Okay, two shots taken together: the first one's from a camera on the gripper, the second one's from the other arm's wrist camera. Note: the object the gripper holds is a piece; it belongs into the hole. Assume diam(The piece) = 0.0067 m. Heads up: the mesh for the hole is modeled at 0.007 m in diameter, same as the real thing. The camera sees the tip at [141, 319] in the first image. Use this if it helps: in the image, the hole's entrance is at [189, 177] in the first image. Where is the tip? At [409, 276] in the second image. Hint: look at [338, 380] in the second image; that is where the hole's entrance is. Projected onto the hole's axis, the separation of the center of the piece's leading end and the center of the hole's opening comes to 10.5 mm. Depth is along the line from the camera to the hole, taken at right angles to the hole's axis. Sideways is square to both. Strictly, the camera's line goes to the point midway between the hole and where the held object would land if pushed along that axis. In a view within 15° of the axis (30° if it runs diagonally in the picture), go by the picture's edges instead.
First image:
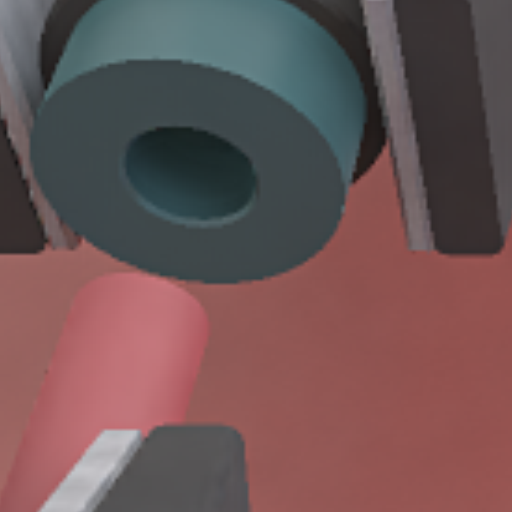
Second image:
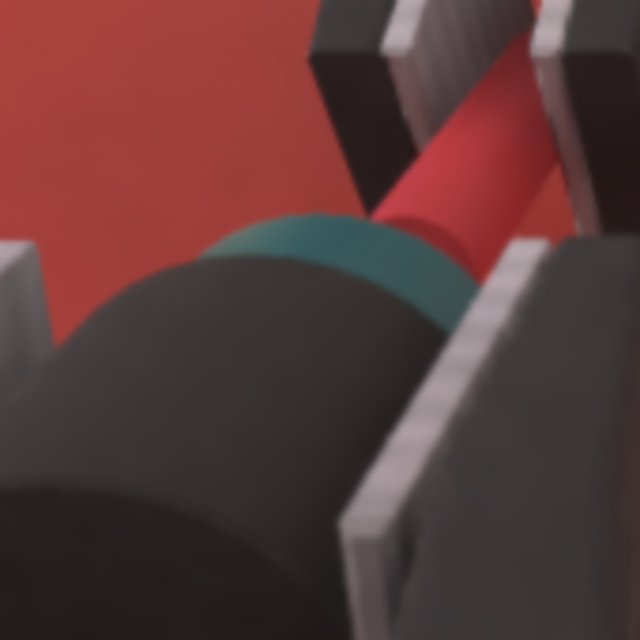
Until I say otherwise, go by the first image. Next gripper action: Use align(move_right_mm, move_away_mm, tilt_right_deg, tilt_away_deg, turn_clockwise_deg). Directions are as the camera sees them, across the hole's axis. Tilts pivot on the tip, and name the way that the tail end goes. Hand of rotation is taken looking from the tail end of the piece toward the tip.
align(0.0, 0.1, 0, 0, 0)
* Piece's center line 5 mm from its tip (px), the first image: [116, 395]
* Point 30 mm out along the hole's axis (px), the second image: [509, 135]
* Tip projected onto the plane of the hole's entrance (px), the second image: [338, 378]
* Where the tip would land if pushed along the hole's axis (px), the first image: [189, 176]
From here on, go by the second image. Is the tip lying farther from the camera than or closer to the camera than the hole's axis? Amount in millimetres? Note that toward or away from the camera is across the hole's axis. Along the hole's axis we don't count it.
Closer, 0.1 mm
